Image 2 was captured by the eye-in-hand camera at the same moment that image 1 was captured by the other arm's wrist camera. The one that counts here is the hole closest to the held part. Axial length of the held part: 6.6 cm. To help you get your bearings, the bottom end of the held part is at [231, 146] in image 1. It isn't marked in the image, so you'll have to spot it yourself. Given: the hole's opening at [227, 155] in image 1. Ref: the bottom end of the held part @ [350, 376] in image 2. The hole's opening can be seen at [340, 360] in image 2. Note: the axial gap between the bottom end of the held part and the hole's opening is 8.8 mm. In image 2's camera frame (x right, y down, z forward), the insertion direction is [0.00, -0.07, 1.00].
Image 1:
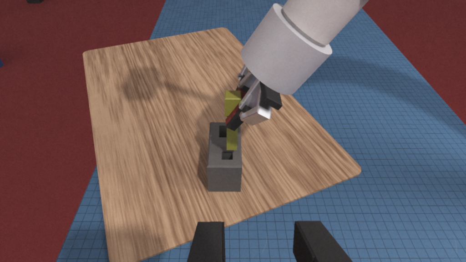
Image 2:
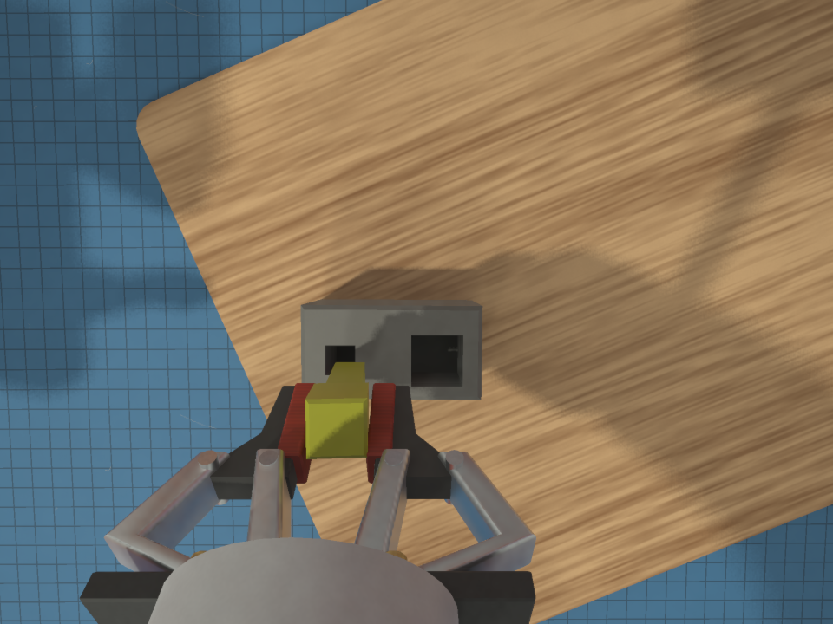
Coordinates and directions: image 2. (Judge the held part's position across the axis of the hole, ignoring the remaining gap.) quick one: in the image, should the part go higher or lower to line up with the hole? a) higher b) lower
a

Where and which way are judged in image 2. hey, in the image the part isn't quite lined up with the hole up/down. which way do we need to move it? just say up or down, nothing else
up

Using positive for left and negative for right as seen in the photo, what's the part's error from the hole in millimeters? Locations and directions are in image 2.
-5.1 mm

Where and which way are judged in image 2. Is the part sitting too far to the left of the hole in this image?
No

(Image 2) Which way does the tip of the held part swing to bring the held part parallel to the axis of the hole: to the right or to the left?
Right

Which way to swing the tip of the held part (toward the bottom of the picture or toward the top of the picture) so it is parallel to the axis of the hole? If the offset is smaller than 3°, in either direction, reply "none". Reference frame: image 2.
none
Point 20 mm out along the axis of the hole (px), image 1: [227, 142]
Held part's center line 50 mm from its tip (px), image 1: [232, 108]
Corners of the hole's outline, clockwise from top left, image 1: [221, 151], [232, 151], [232, 159], [221, 159]
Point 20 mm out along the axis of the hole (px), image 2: [331, 370]
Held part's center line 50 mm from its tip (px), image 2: [341, 412]
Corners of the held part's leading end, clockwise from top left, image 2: [335, 362], [365, 362], [365, 390], [335, 391]
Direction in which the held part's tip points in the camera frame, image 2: [-0.08, -0.07, 0.99]
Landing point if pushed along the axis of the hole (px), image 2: [353, 372]
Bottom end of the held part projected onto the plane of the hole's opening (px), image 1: [231, 152]
